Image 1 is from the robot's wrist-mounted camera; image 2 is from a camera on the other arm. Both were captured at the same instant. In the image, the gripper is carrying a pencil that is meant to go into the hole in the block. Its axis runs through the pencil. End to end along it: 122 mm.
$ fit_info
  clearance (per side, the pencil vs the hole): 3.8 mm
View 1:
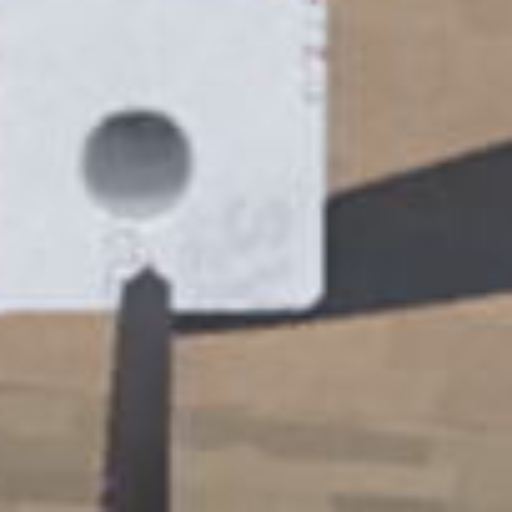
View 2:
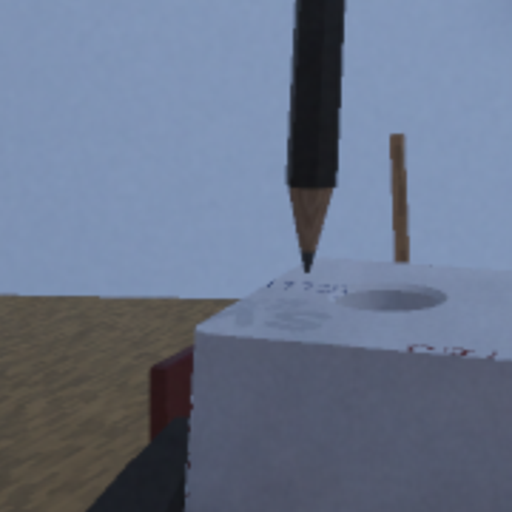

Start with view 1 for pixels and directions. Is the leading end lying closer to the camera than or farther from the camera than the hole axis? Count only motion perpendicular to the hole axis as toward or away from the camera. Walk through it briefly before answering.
View 1: leading end at (148, 262), hole at (137, 167)
View 2: leading end at (307, 272), hole at (387, 296)
Let g be the gap along the axis, d the offset away from view 1's camera, and s the offset to the right in view 1
s ≈ 2.5 mm
In view 1 it looks 11.9 mm out along the axis: 0.3 g + 0.95 d - 0.02 s = 11.9
In view 2 it looks 3.0 mm out along the axis: 0.97 g + 0.07 d - 0.21 s = 3.0
Solving: g = 2.8 mm, d = 11.7 mm
Answer: Farther
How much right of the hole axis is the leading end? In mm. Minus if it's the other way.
+2.5
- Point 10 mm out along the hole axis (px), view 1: (135, 191)
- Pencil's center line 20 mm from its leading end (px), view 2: (313, 130)
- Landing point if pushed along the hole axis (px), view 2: (306, 292)
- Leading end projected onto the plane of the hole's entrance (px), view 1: (149, 254)
